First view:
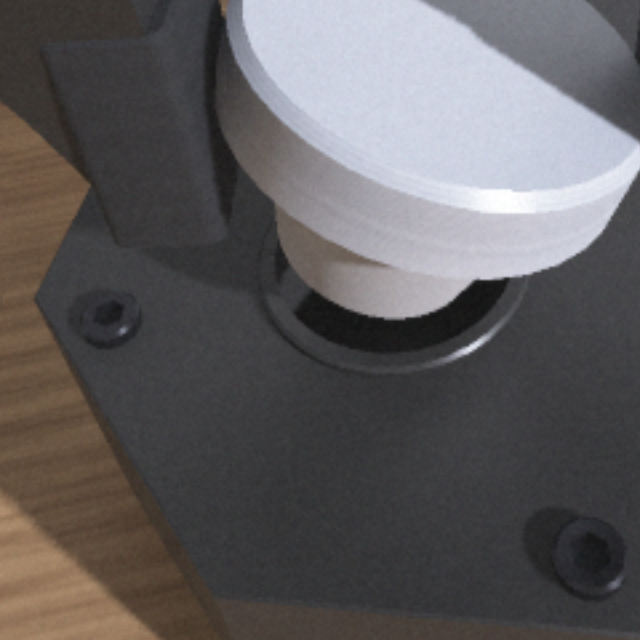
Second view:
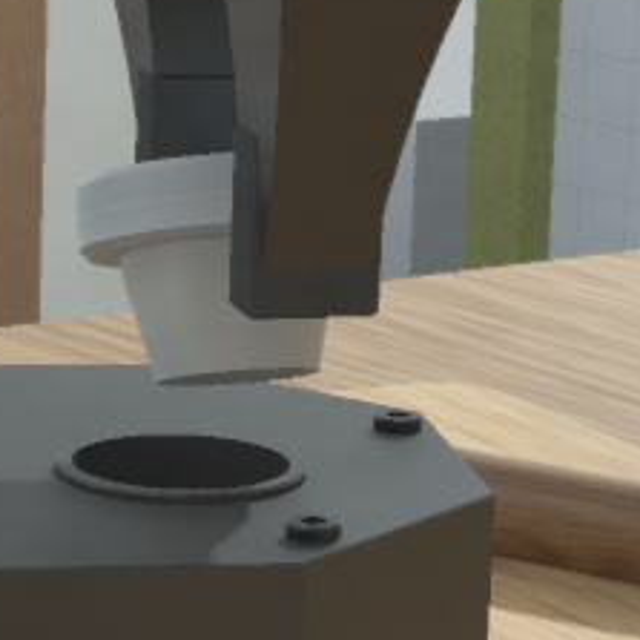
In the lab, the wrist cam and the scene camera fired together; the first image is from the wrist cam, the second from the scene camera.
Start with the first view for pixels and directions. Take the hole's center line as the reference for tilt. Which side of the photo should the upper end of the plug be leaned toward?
The left.
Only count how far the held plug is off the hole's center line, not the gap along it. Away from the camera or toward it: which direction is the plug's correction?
Away from the camera.
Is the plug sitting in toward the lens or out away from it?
in
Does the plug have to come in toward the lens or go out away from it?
out
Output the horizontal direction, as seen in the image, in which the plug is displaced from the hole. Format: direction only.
left
